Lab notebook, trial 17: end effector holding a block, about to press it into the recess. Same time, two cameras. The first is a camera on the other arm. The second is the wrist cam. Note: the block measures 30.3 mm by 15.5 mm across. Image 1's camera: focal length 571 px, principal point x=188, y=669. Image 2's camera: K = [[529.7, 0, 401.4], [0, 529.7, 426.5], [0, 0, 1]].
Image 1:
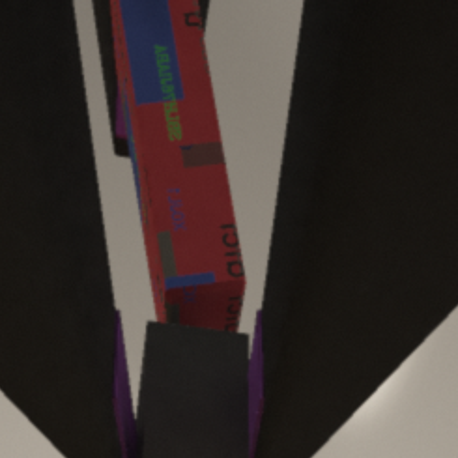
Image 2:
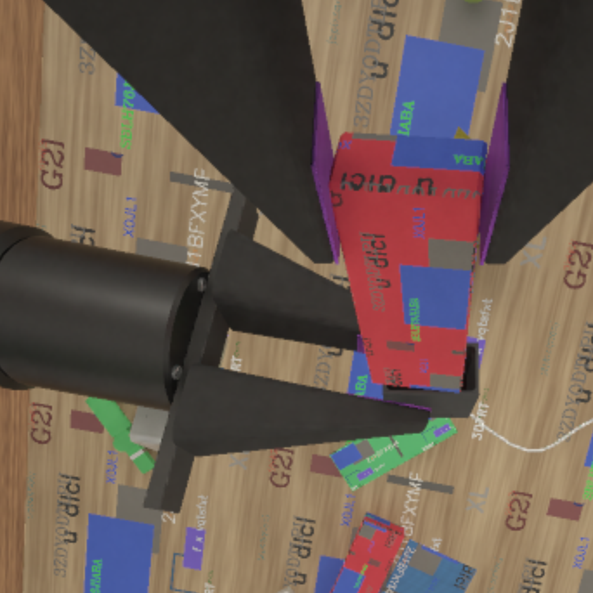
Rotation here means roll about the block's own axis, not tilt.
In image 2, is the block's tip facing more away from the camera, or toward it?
away
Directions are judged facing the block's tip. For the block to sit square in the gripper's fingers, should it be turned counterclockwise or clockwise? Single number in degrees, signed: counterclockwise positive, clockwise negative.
-8
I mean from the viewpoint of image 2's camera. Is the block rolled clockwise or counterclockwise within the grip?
clockwise
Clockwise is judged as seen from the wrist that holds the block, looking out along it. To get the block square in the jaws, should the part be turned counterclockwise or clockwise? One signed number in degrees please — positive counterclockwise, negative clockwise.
+8
